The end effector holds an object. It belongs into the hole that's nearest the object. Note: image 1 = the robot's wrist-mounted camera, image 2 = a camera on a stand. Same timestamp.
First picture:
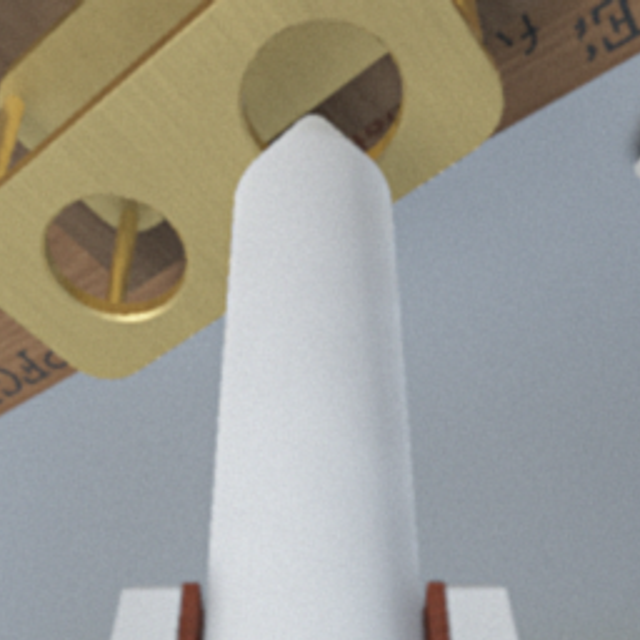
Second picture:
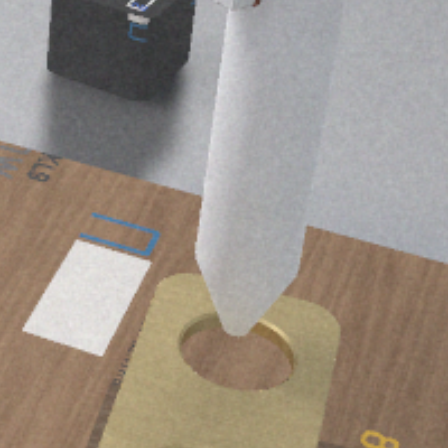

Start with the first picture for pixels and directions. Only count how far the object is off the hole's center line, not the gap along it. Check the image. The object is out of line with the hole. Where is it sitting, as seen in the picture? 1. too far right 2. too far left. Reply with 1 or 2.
2

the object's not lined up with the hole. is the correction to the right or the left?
to the right

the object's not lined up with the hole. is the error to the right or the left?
to the left
